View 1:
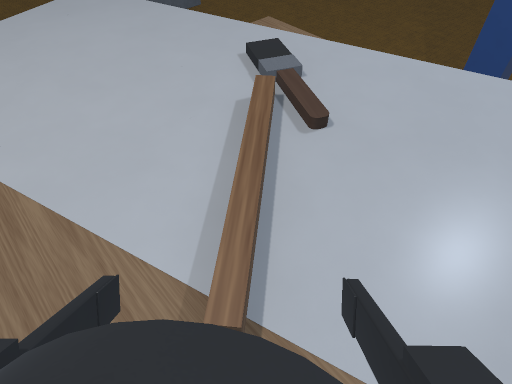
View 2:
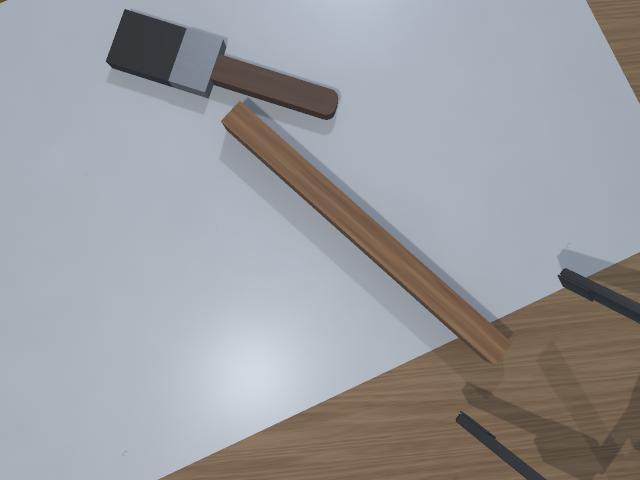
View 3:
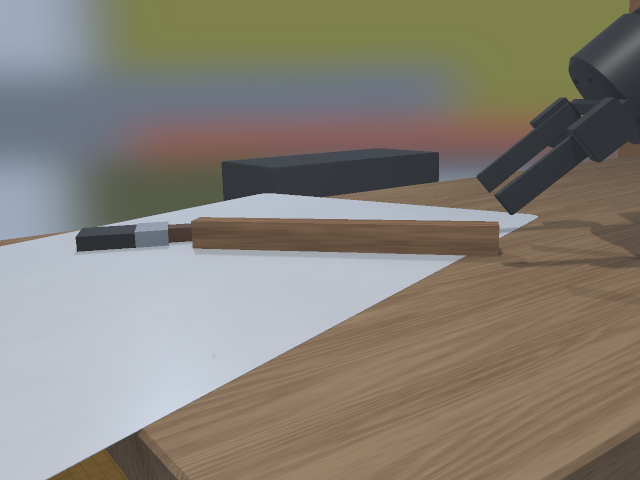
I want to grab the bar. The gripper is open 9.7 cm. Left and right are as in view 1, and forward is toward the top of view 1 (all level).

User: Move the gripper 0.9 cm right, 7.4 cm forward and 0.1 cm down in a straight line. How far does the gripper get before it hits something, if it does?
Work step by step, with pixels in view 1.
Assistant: Path of the gripper's tip: [230, 294] to [251, 176]
Height above the table: 4.3 cm to 4.3 cm
Nothing is in the way.
Answer: All the way
